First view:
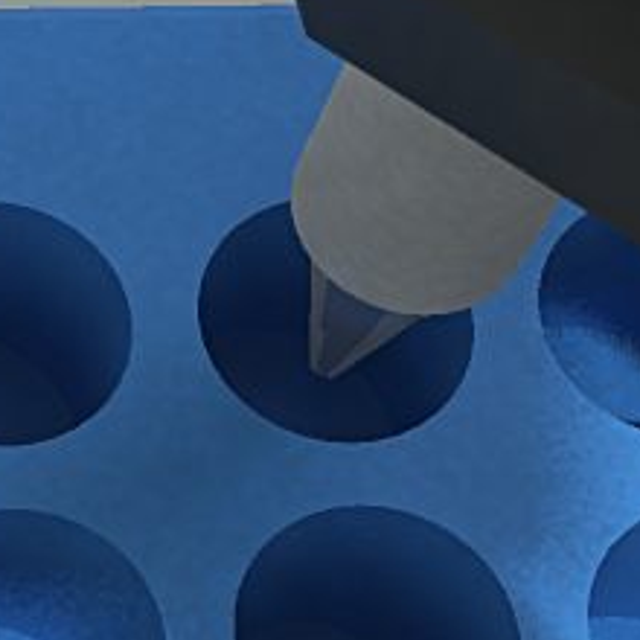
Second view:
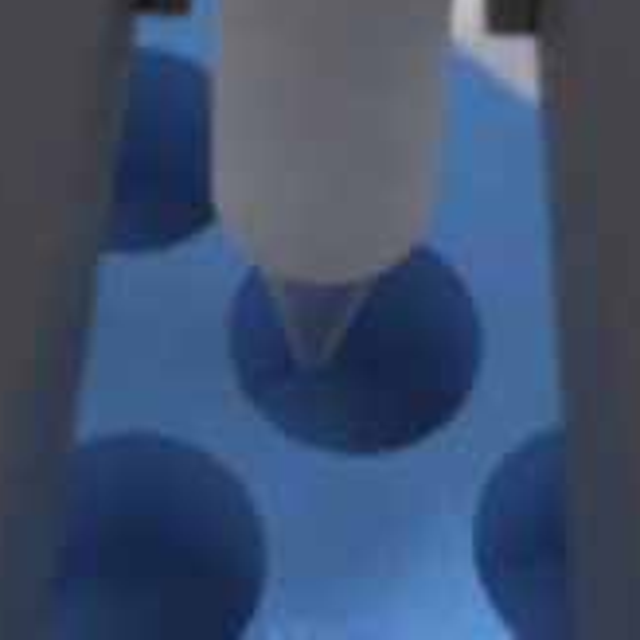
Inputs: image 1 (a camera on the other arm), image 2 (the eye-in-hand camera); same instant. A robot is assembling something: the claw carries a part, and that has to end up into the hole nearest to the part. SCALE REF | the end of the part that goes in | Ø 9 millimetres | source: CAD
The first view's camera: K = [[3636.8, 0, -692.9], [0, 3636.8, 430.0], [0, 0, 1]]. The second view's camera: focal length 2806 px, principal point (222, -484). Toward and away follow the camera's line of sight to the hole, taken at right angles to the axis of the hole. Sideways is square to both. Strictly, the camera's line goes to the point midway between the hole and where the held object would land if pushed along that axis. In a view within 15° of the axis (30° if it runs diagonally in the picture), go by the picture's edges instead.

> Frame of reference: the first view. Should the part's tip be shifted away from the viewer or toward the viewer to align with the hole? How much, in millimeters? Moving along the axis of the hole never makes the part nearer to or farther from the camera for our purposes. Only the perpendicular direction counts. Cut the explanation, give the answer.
3 mm away
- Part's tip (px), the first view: (326, 362)
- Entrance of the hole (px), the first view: (335, 318)
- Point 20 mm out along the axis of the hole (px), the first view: (433, 137)
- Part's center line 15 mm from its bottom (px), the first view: (397, 232)
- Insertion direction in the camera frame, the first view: [0.02, 0.41, 0.91]
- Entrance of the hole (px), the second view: (355, 336)
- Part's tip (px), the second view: (313, 356)
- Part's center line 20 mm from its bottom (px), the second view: (325, 159)
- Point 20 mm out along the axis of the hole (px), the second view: (370, 138)
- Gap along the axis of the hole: 0 mm
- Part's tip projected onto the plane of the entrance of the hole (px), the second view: (313, 357)
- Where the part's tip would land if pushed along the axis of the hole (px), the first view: (325, 363)
